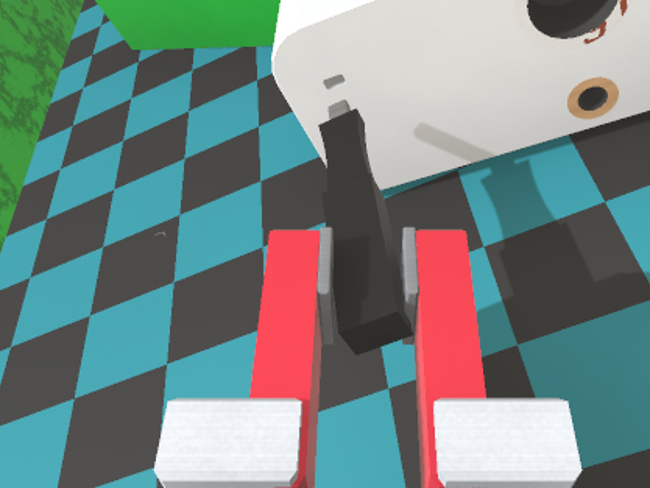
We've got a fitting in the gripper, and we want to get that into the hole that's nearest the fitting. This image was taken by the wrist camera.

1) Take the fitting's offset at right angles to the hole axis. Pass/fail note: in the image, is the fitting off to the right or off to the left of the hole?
Off to the right

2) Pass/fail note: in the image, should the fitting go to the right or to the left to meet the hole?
To the left

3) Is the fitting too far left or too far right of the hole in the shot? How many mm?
Right, 1 mm

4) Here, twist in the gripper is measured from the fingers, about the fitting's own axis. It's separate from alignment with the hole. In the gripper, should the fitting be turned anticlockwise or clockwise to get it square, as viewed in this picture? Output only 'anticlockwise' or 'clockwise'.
clockwise

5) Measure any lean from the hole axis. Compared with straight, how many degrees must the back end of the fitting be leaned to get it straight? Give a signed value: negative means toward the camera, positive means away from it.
+4°

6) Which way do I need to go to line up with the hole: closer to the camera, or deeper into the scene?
Closer to the camera.

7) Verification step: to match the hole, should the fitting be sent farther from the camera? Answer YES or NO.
NO

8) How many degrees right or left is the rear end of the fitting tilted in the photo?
7° right.

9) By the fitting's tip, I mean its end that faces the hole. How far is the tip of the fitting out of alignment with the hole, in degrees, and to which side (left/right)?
7 degrees, left

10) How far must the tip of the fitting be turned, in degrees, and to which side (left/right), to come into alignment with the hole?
7 degrees, right
